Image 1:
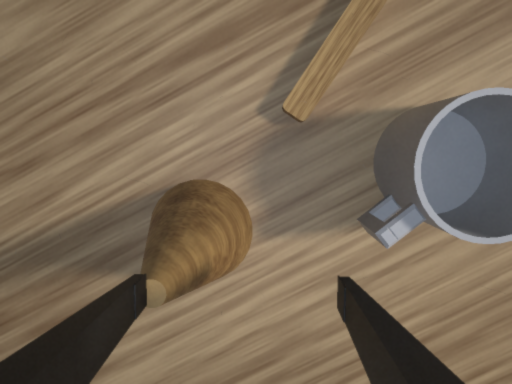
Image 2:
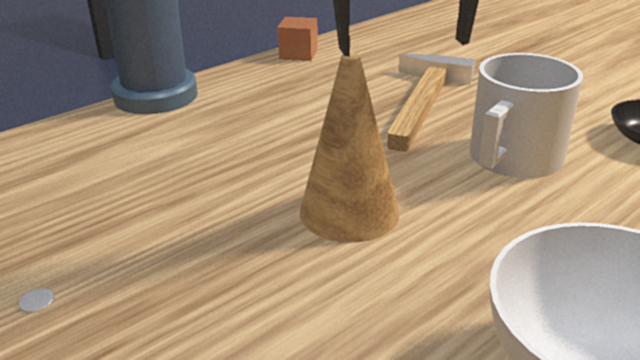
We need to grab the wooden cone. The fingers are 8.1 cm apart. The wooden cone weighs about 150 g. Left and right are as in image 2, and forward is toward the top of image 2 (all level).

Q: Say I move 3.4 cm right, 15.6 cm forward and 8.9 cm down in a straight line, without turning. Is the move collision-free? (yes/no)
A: no
